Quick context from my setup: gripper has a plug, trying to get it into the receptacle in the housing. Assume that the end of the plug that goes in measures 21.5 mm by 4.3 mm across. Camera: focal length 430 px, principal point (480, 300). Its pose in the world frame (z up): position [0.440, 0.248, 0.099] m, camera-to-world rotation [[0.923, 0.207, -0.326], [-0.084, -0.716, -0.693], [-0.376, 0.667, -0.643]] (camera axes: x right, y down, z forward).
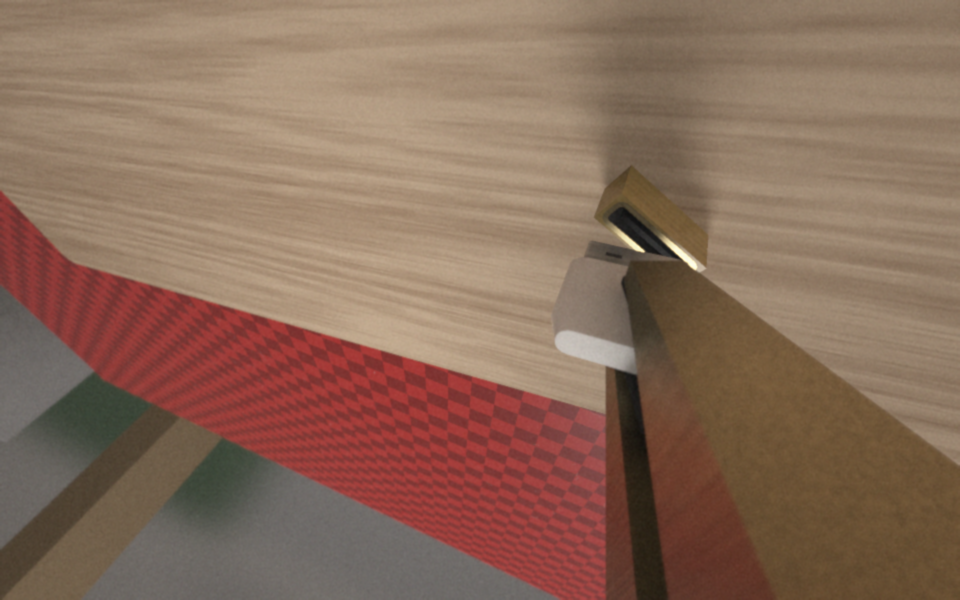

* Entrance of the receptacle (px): (649, 242)
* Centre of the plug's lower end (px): (635, 257)
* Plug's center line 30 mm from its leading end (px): (618, 354)
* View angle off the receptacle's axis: 36°
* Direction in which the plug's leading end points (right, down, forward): [0.35, -0.62, 0.70]
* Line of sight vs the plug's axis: 34°
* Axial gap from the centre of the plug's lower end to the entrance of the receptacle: 4.7 mm
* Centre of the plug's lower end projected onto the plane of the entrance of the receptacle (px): (638, 245)
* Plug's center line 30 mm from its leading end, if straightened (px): (611, 360)
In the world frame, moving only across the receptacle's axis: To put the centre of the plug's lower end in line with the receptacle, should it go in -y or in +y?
+y
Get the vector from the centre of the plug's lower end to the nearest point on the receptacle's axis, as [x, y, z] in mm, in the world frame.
[2.1, 1.2, 0.0]
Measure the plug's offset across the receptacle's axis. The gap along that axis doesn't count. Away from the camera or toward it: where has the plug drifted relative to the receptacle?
Away from it
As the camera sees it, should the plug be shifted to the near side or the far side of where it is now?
the near side
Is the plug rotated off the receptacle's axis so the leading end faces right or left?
Left
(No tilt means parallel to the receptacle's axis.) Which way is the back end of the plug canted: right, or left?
It's canted right.
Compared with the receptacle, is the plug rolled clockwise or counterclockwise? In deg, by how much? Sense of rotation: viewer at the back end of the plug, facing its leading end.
Counterclockwise, 33°
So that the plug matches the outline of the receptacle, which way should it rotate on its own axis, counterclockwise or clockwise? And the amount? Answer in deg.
Clockwise, 33°
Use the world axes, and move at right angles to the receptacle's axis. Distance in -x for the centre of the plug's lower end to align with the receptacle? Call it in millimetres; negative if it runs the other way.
-2.1
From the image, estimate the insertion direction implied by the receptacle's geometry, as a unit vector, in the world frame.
[0.00, 0.00, -1.00]
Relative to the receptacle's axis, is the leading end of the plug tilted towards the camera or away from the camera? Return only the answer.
Away
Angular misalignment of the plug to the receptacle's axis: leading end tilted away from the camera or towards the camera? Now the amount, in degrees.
Away, 4°
